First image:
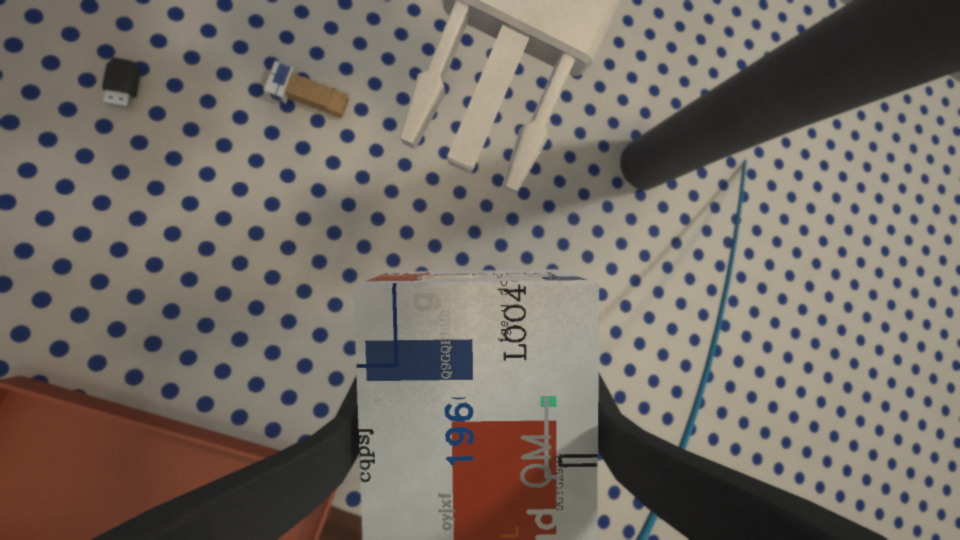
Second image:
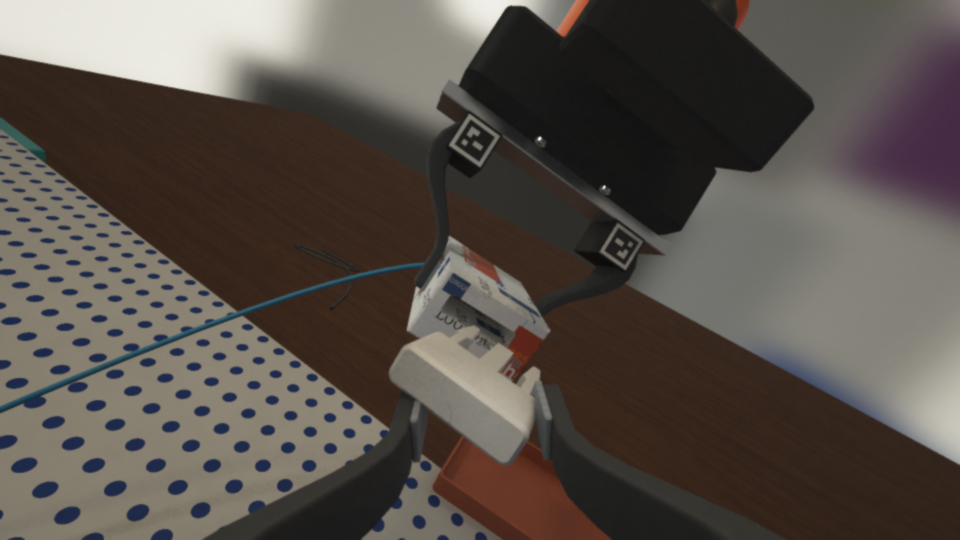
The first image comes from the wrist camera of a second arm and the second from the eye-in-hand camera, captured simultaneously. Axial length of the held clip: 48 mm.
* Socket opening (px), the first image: (487, 276)
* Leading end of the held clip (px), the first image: (459, 167)
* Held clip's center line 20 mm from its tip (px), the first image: (497, 75)
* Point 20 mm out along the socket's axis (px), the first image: (486, 182)
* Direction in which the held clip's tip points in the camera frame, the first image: [-0.40, 0.91, 0.08]
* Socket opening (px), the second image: (478, 322)
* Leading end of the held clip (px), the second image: (500, 356)
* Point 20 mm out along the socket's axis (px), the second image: (483, 346)
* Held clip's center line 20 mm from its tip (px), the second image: (485, 372)
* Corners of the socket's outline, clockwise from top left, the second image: (451, 293), (517, 334), (504, 350), (439, 310)
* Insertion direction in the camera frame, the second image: [-0.07, -0.26, 0.96]
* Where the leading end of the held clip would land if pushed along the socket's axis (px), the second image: (492, 328)
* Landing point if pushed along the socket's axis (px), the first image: (461, 277)

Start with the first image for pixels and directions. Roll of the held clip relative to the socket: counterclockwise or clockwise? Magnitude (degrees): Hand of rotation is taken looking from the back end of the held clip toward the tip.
4 deg counterclockwise

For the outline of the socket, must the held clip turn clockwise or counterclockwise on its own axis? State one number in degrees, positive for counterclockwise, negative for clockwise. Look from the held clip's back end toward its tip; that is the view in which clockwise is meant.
-4

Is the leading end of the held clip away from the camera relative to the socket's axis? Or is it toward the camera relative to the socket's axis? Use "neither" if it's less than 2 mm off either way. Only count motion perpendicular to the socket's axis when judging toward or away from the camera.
neither

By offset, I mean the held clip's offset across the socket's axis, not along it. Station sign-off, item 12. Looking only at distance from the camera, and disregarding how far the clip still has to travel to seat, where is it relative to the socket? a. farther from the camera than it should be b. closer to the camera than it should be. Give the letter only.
b

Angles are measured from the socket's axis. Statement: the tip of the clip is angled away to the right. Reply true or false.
false

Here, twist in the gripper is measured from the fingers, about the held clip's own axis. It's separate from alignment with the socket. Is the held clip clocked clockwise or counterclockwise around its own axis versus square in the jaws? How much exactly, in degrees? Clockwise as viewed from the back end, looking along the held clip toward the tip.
33 deg clockwise
